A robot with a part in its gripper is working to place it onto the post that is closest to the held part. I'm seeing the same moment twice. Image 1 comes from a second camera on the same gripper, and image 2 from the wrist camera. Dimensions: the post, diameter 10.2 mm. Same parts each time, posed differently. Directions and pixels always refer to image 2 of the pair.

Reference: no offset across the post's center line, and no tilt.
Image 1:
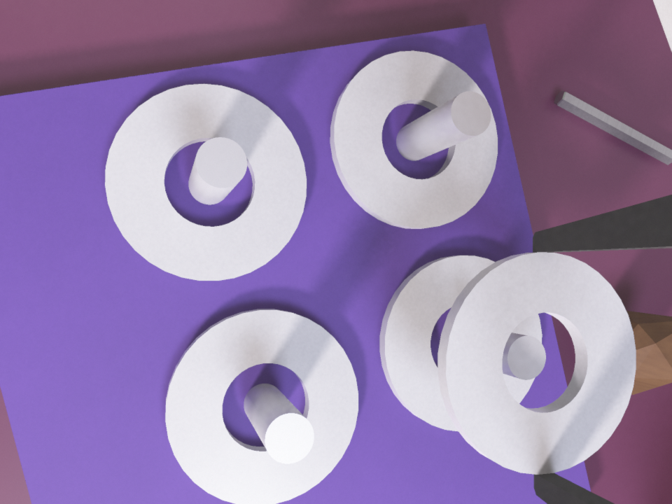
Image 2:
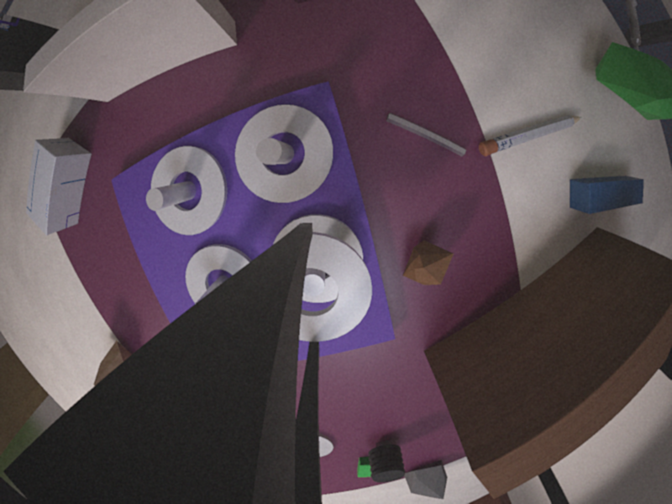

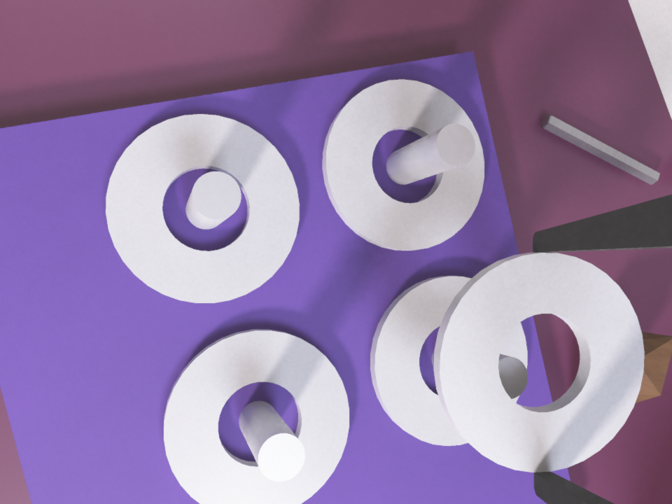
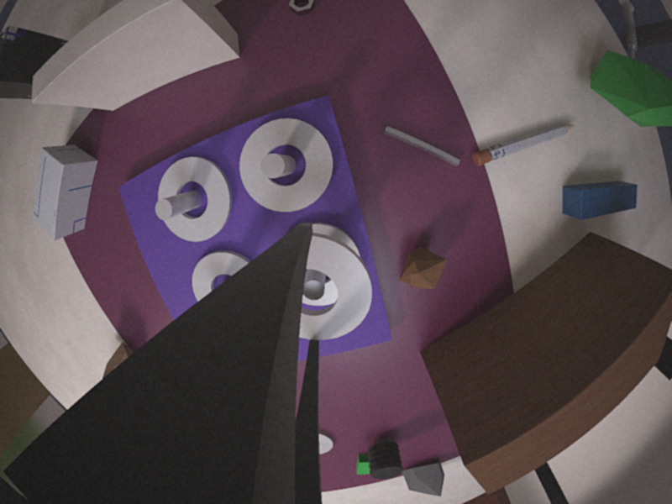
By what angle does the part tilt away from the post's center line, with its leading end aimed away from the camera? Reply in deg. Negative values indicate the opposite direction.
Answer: -4
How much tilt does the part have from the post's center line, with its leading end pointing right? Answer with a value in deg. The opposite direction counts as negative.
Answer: 6
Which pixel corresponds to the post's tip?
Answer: x=313, y=290
